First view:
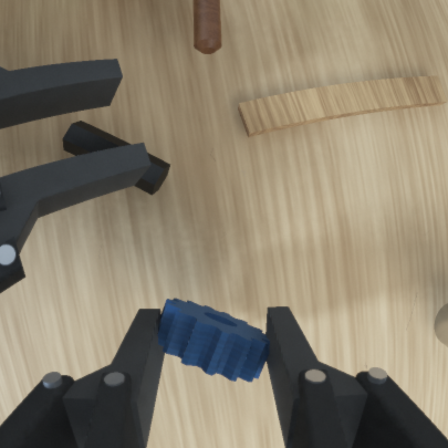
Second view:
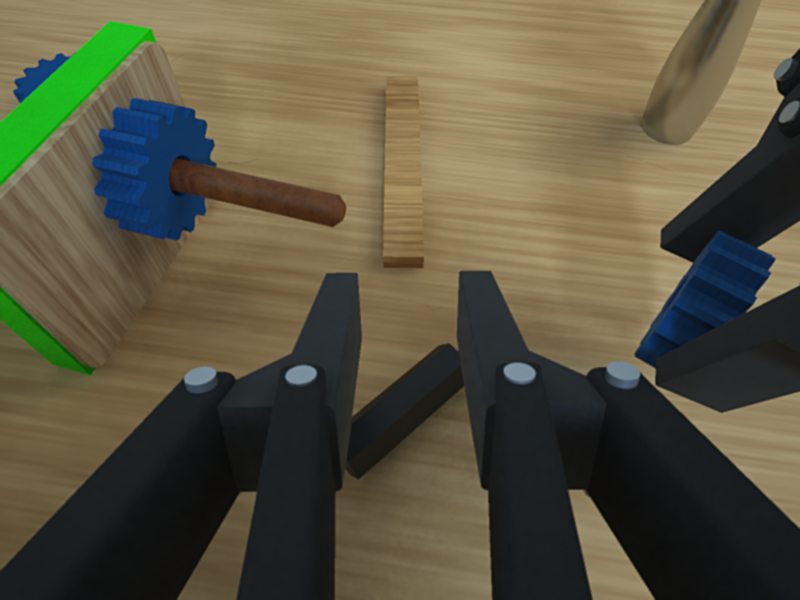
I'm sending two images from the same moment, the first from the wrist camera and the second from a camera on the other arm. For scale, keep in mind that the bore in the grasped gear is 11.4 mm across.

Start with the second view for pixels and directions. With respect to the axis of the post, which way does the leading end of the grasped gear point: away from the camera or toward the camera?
away

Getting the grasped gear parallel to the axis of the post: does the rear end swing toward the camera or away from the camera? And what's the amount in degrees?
away, 15 degrees

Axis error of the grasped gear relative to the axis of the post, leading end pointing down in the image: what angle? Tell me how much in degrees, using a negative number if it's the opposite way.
-16

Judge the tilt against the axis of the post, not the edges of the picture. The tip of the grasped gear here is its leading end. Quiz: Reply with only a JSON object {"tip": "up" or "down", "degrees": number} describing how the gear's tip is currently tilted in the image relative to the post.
{"tip": "up", "degrees": 16}

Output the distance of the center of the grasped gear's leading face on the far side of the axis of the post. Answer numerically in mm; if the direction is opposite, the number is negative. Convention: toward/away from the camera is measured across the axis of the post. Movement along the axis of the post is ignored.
6

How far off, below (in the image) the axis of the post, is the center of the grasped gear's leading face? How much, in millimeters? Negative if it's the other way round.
2

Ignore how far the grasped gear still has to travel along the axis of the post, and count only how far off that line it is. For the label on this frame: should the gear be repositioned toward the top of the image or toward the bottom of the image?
Top
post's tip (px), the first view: (208, 50)
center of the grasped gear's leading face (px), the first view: (220, 319)
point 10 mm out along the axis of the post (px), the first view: (208, 77)
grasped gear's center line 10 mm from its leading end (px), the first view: (209, 348)
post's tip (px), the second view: (343, 212)
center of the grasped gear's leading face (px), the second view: (674, 295)
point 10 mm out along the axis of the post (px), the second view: (379, 221)
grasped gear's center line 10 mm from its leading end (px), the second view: (714, 316)
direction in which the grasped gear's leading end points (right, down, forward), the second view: [-0.79, -0.52, 0.34]
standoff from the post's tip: 86 mm
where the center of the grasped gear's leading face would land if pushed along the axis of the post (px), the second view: (347, 220)
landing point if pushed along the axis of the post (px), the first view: (215, 58)

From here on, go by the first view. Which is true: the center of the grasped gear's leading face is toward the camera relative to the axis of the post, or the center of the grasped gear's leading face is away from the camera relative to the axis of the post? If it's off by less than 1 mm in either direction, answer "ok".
away

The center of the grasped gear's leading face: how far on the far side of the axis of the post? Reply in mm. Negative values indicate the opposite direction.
5

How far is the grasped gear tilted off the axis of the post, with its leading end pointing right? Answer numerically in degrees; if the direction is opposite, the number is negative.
22

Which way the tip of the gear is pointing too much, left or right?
It points too much to the right.
